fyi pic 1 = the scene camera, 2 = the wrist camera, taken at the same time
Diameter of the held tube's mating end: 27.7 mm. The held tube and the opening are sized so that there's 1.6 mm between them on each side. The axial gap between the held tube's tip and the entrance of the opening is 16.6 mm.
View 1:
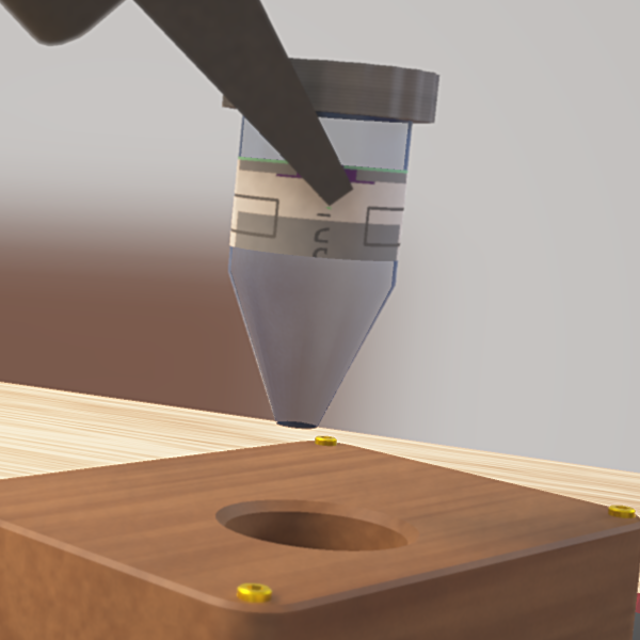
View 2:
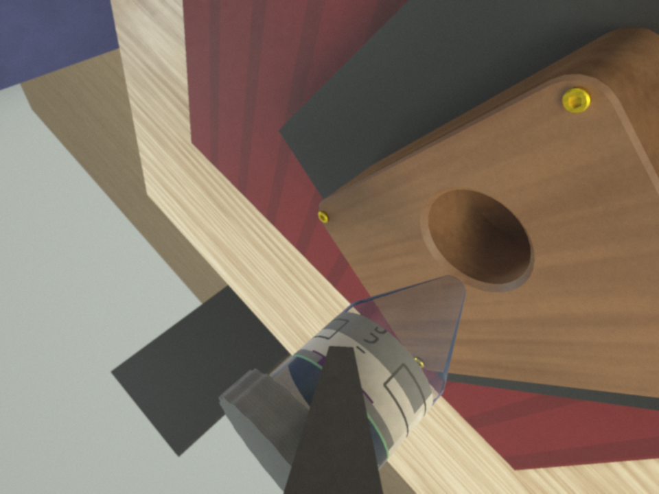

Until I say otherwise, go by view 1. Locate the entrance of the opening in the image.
(316, 523)
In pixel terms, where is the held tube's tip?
(296, 425)
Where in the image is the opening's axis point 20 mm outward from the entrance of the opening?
(326, 407)
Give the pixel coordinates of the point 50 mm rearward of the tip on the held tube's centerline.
(326, 125)
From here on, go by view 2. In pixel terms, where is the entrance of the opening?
(472, 242)
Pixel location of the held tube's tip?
(453, 286)
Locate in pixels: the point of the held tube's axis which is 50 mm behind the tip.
(312, 432)
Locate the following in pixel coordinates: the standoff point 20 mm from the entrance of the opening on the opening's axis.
(430, 284)
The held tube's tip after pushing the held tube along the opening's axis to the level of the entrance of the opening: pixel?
(487, 250)
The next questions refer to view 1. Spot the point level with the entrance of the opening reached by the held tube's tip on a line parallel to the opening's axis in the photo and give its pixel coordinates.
(289, 521)
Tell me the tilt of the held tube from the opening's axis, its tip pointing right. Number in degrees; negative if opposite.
-1
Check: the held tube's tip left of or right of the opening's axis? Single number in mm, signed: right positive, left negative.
-5
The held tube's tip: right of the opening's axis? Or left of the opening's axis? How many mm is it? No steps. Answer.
Left, 5 mm
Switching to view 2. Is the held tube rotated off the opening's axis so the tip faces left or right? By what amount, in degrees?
Right, 1 degree
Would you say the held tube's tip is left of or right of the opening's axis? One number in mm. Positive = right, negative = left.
4
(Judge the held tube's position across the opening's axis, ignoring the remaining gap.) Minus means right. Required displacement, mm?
4 mm
